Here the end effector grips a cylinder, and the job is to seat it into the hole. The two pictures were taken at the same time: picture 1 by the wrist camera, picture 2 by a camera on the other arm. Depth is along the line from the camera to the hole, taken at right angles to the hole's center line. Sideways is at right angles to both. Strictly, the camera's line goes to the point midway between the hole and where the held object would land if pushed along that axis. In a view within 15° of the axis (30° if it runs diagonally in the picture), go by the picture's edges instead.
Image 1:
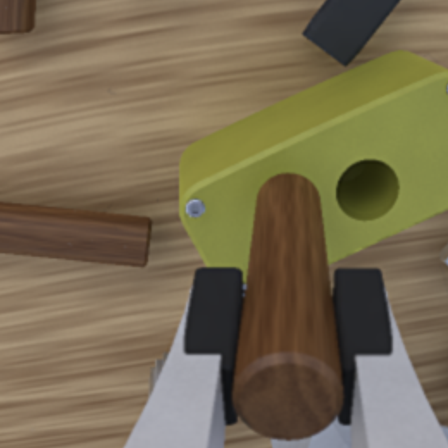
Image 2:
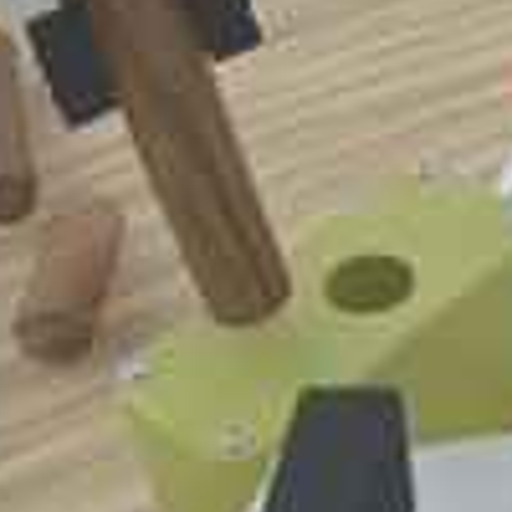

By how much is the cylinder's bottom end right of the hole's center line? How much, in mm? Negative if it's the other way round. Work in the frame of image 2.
-22.3

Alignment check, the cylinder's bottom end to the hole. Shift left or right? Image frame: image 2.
Right

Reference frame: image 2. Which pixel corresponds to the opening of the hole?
[368, 283]

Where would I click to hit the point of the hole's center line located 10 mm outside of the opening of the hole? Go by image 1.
[377, 203]

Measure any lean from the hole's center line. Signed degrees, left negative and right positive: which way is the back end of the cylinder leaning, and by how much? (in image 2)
-8.2°

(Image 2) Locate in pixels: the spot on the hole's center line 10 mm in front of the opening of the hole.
[362, 241]

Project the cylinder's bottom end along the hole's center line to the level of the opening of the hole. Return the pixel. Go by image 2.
[256, 322]

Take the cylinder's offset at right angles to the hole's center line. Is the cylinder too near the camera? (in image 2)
Yes

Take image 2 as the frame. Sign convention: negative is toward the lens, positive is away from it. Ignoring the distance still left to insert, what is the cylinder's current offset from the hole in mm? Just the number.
-5.2

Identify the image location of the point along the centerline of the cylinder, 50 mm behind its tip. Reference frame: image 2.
[163, 84]

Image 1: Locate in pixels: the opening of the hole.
[367, 190]

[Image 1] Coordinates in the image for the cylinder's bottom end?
[288, 201]

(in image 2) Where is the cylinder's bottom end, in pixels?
[251, 299]

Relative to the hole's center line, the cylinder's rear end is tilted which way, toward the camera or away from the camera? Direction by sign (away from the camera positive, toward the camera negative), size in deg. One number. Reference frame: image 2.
-1.9

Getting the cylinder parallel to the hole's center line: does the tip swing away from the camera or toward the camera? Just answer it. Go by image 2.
Toward

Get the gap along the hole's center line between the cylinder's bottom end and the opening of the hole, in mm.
5.5 mm

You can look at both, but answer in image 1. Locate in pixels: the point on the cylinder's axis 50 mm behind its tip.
[288, 290]

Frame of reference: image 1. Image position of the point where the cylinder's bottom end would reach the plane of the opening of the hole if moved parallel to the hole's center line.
[285, 194]
